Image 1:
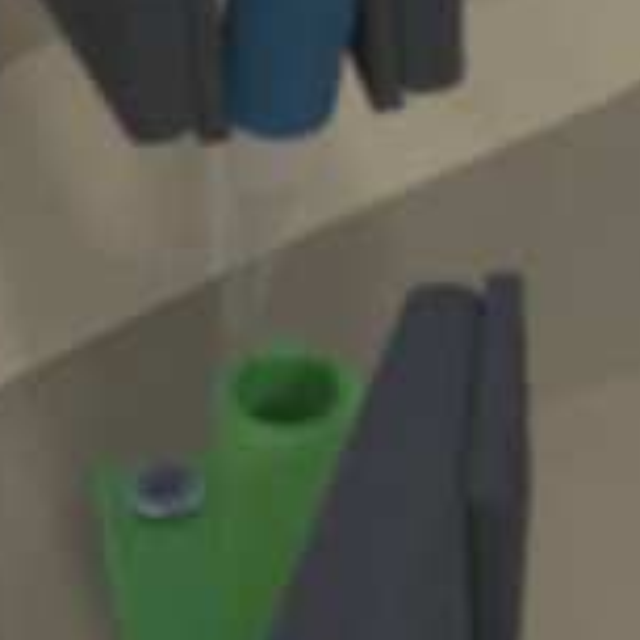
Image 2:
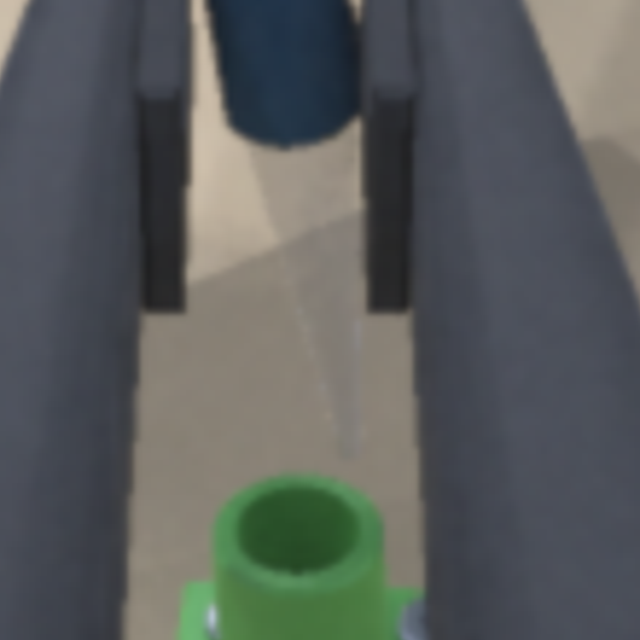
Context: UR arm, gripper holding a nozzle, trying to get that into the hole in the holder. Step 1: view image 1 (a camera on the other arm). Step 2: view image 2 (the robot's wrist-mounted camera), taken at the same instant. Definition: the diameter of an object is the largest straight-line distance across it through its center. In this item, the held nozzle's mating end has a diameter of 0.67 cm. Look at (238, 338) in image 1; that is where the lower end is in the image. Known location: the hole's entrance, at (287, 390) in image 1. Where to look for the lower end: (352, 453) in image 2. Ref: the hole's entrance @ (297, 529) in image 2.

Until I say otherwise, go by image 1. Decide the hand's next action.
Swing the nozzle's upper end 8° to the left and 7° away from the viewer, pivoting on its lower end. Move the nozzle 4 mm to the right and 1 mm away from the viewer. Then slide it straight in.
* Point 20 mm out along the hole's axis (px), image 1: (278, 186)
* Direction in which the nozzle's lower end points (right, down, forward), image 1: [-0.21, 0.64, 0.74]
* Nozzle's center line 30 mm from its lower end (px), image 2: (283, 34)
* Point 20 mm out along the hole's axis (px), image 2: (289, 290)
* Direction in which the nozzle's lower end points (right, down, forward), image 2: [0.15, 0.89, 0.44]
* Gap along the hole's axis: 6 mm
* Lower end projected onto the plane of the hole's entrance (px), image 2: (353, 526)
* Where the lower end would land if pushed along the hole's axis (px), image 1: (241, 400)
